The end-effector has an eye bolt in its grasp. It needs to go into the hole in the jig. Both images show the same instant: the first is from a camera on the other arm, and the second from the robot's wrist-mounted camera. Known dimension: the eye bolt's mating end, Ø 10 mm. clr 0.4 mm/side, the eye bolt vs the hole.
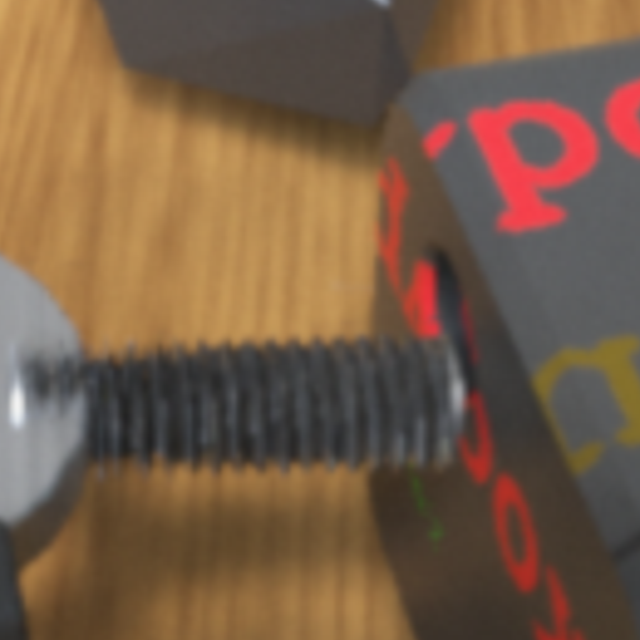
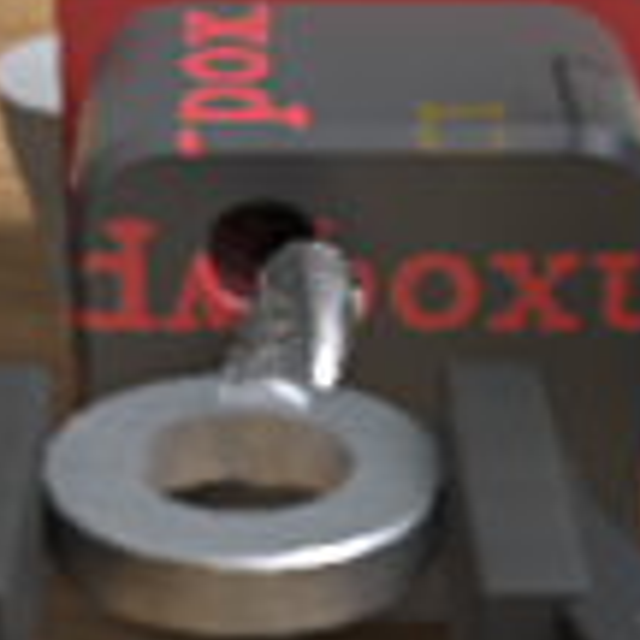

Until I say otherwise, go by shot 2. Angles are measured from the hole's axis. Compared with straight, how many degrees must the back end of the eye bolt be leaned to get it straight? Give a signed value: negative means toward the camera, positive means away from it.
+5°

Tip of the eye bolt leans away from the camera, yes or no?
Yes

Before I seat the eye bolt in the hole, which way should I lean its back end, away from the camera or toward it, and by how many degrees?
Away from the camera, by 5 degrees.

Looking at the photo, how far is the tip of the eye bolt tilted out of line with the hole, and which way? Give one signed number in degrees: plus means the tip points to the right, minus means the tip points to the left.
9°

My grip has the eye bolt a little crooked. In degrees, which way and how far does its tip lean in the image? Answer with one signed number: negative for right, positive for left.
-9°

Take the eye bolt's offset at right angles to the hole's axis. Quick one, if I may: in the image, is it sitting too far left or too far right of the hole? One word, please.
right

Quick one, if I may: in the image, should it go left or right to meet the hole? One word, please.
left

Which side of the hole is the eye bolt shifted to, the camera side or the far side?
The far side, 3.0 mm.

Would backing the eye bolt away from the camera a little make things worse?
Yes
